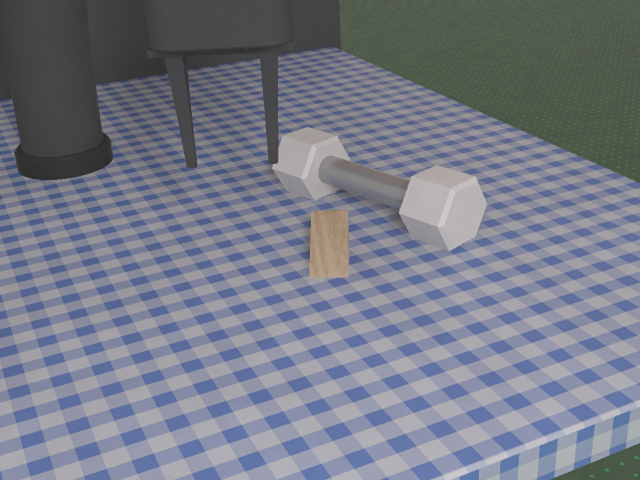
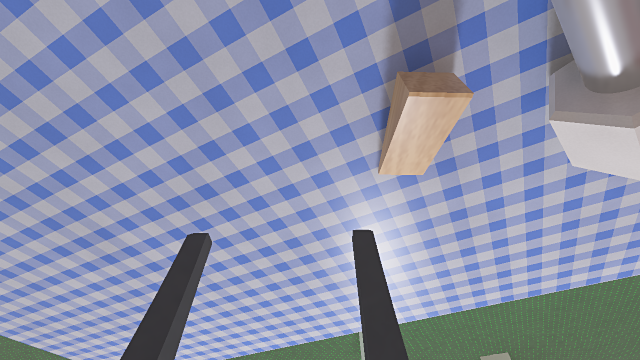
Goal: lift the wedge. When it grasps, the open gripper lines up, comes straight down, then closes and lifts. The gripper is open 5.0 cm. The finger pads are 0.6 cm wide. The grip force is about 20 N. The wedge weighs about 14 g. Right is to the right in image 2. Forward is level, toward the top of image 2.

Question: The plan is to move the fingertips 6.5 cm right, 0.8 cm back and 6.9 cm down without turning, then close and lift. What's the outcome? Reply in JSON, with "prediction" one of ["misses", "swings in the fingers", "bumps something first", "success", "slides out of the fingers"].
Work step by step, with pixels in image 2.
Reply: Open fingertips: (366, 146) and (456, 143)
Their height above the table: 0.6 cm
Way in: clear.
The fingers overlap it by 0.7 cm from their tips.
Width at the pads: 2.6 cm
Once gripped, the pads press on it head-on.
Weight: about 14 g
Center of mass: (418, 122), 1.5 cm horizontally from the middle of where it's gripped
The pads can hold that.
Answer: {"prediction": "success"}

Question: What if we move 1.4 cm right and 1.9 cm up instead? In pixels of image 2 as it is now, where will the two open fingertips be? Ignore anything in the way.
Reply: (239, 286) and (405, 283)

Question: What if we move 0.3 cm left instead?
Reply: (201, 237) and (343, 234)
